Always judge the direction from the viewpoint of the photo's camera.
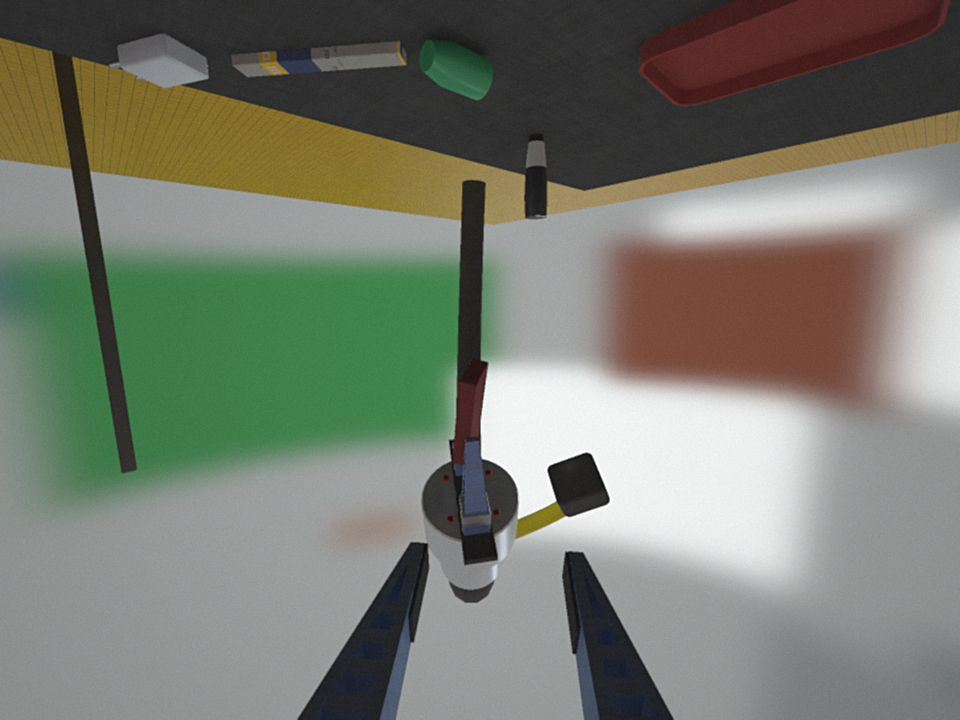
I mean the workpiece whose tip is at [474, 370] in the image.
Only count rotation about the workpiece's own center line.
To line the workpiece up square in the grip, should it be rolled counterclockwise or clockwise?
counterclockwise
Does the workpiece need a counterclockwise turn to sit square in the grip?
yes
